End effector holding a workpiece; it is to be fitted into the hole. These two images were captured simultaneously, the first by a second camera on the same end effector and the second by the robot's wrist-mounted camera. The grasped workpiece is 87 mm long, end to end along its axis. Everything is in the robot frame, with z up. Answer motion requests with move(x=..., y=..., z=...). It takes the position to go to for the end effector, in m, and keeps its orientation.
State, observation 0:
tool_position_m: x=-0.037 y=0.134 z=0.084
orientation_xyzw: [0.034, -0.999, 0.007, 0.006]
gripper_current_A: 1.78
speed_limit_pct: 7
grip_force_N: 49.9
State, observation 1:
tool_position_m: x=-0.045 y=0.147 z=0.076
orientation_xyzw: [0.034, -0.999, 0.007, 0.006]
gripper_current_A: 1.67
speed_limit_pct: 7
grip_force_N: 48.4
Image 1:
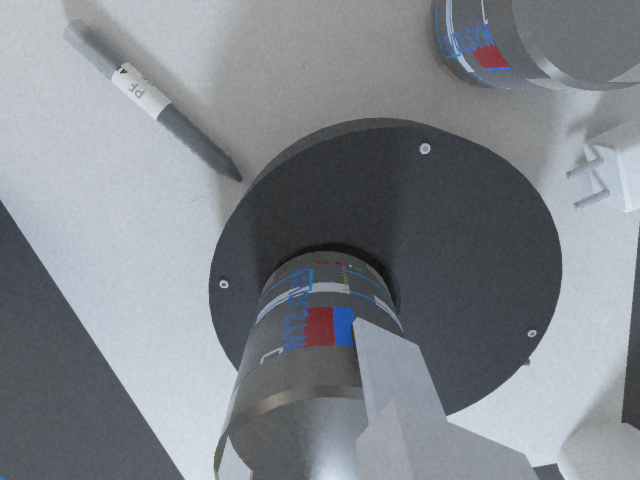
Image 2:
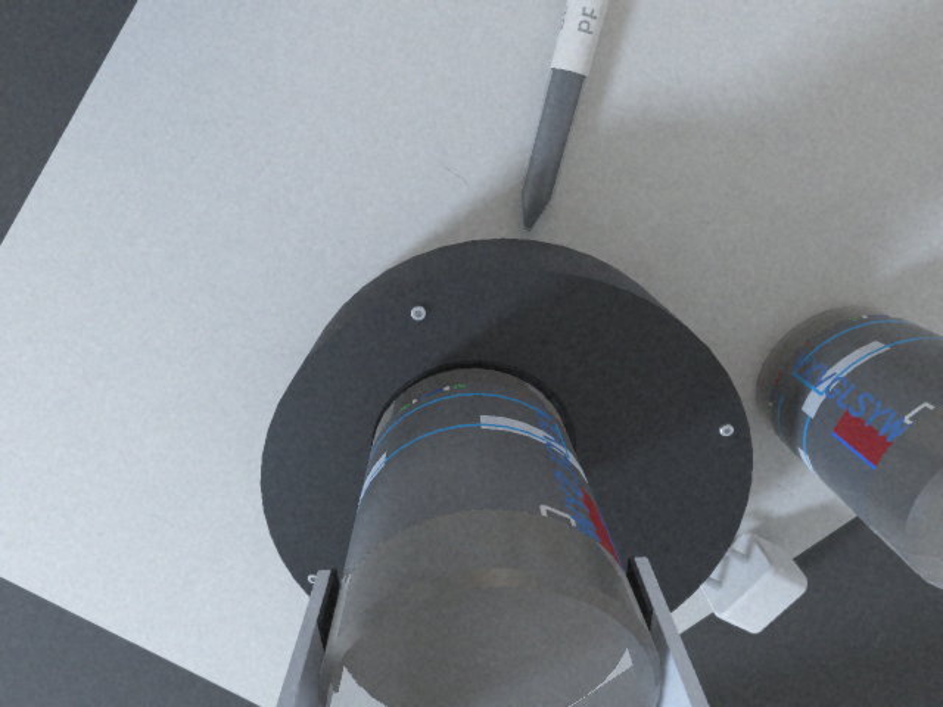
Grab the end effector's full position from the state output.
x=-0.045 y=0.147 z=0.076
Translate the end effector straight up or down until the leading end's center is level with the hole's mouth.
move(x=-0.045, y=0.147, z=0.071)
